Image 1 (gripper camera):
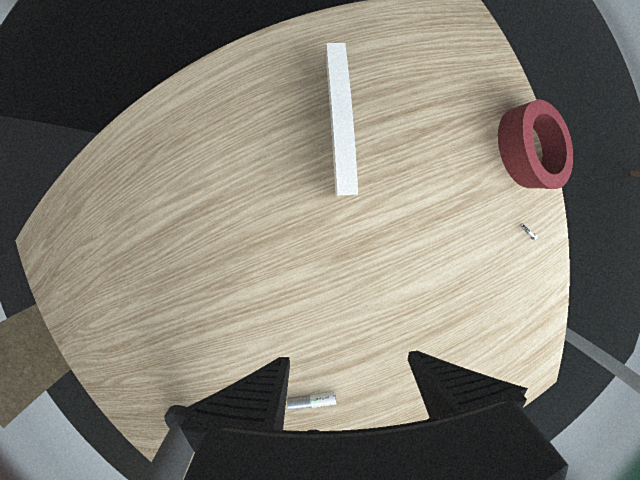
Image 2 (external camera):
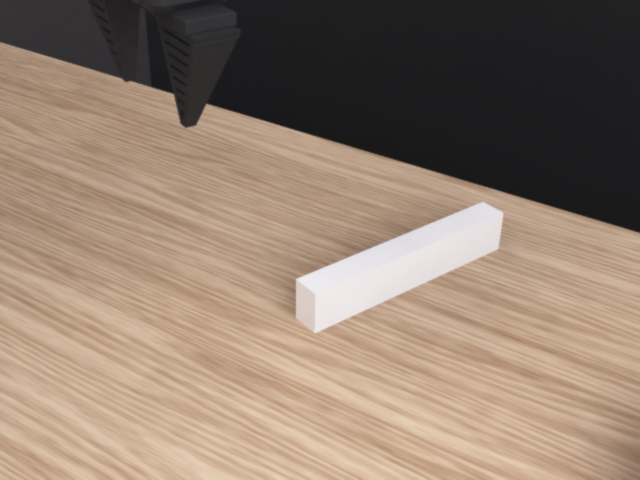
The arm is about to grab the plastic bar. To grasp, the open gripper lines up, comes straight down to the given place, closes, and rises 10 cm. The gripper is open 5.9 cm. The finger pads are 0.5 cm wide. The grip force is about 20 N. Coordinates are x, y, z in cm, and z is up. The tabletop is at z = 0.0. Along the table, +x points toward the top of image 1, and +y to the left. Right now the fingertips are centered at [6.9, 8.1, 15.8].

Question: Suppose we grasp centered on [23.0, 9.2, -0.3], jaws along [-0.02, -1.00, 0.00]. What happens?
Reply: A finger hits the table on the way in.
